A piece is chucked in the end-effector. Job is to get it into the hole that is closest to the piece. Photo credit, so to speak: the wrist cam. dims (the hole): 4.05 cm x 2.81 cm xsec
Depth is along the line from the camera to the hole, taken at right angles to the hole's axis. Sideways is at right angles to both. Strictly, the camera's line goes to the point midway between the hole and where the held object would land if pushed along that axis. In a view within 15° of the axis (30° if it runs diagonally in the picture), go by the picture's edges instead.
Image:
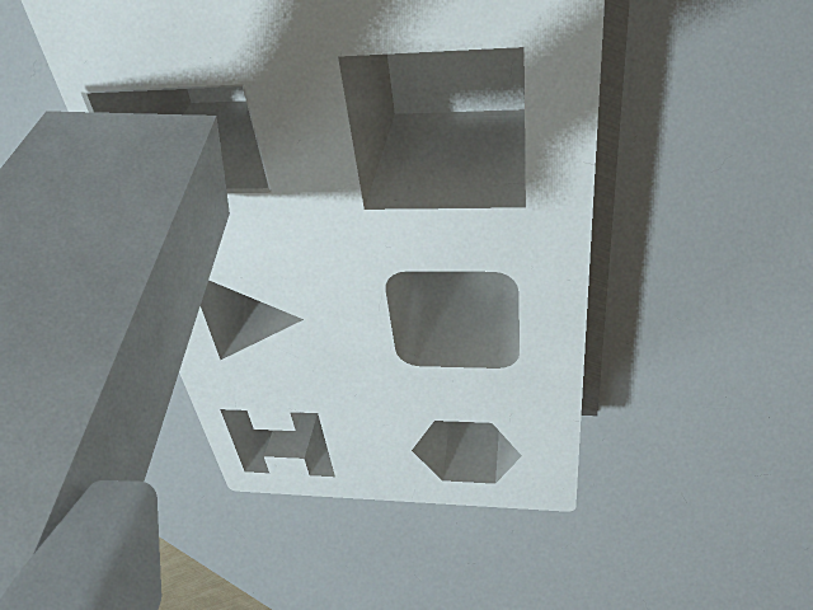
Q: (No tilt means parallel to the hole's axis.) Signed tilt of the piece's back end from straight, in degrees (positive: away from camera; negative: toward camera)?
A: -6.4°
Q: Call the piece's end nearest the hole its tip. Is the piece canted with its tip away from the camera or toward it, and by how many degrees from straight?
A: Tip away from the camera, 6.4°
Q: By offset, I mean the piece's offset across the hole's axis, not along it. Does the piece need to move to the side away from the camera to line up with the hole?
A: No
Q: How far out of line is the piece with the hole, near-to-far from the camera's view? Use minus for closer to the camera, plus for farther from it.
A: +4 mm
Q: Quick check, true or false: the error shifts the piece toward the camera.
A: False
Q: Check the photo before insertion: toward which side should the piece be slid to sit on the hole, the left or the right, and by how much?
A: The right, 4 mm
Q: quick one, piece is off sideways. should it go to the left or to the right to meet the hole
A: to the right
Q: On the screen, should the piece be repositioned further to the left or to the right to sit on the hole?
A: It should be repositioned further to the right.
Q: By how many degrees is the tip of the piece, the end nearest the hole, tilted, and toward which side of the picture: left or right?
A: 5.1° to the left
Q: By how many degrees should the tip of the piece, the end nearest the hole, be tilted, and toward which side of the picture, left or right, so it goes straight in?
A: 5.1° to the right
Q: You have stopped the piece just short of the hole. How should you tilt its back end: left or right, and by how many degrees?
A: Left, 5.1°
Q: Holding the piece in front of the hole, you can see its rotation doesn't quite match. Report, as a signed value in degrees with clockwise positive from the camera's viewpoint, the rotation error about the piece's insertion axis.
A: +8.0 degrees
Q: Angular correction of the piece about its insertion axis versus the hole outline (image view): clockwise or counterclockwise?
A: counterclockwise
